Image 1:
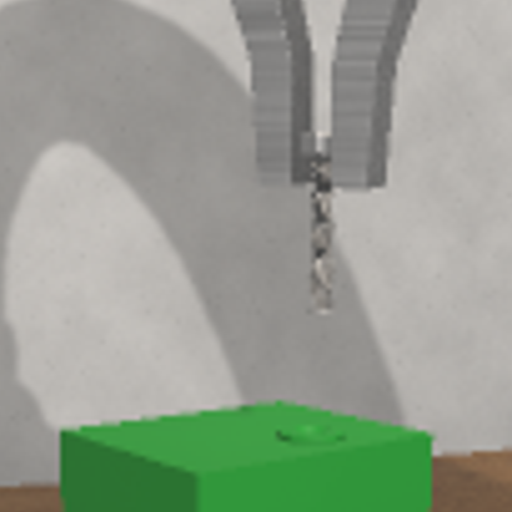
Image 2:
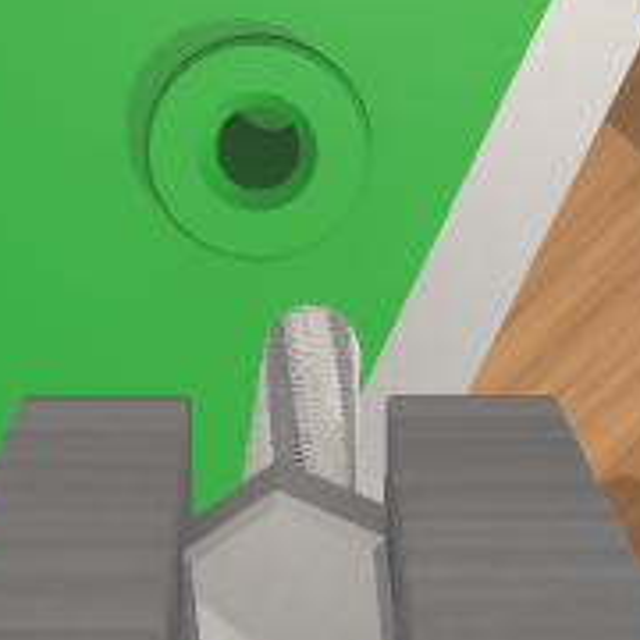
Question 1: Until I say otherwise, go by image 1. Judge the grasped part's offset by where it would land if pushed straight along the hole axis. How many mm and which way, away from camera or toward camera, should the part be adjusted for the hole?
7 mm away from the camera.
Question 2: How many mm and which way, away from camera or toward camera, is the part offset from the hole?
7 mm toward the camera.
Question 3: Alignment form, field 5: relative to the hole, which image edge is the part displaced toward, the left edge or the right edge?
Right edge
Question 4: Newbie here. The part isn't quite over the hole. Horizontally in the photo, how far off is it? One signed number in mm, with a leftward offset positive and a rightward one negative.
-2 mm
